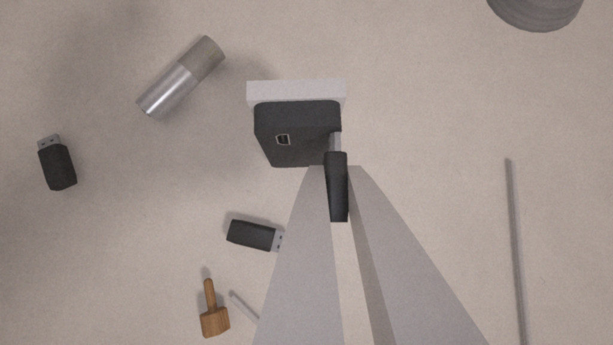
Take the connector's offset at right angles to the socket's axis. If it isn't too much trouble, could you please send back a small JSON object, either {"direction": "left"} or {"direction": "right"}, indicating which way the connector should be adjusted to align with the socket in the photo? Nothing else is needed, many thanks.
{"direction": "left"}
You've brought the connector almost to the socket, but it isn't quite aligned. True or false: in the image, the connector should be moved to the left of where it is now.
True
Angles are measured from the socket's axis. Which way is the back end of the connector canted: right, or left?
It's canted left.
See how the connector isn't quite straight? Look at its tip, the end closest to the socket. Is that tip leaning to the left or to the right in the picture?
Right
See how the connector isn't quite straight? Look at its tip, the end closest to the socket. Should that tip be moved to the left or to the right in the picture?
Left
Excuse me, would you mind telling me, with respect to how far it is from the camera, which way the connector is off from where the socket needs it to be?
Too near the camera
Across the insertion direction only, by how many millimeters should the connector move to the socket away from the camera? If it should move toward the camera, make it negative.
+5.3 mm
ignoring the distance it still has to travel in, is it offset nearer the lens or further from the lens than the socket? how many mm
nearer the lens, 5.3 mm
